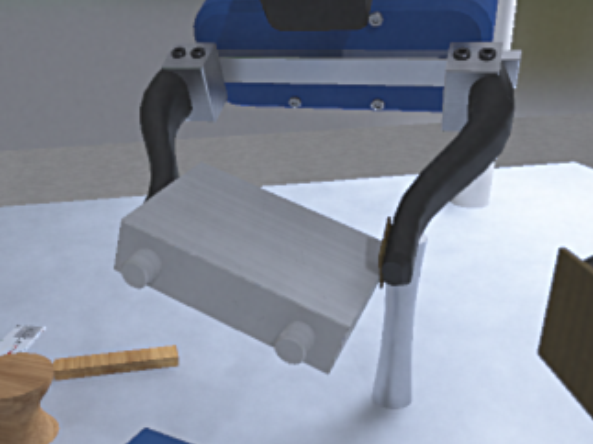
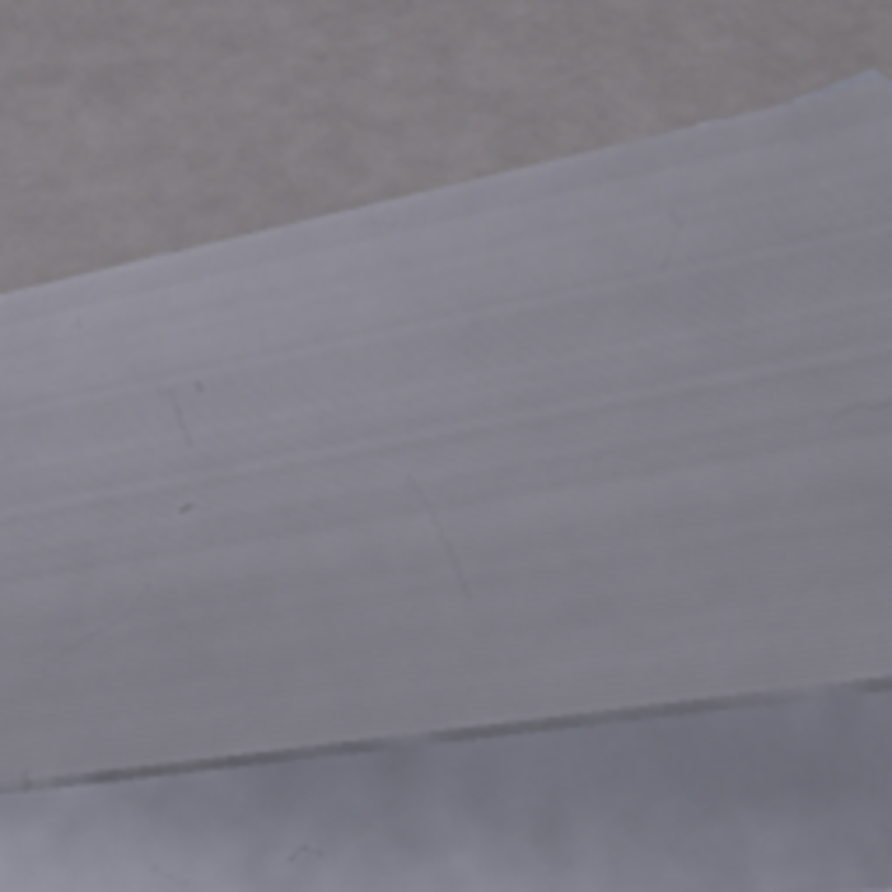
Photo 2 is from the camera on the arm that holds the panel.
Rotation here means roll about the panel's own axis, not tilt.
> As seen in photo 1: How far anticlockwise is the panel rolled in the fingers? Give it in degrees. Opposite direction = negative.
-18
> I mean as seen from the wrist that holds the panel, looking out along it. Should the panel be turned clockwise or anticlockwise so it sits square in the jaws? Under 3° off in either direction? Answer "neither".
clockwise
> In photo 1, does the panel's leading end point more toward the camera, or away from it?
toward
